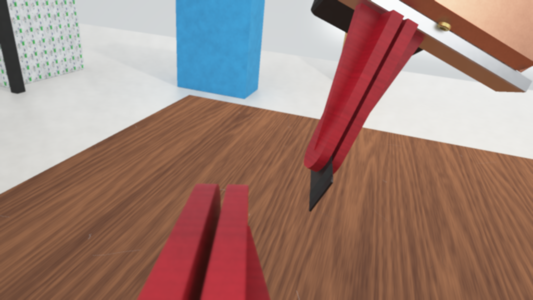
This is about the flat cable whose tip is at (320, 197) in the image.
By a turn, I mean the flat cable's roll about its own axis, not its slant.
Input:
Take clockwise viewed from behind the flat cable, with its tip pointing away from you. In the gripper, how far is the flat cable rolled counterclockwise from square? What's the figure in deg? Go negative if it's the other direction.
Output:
-5
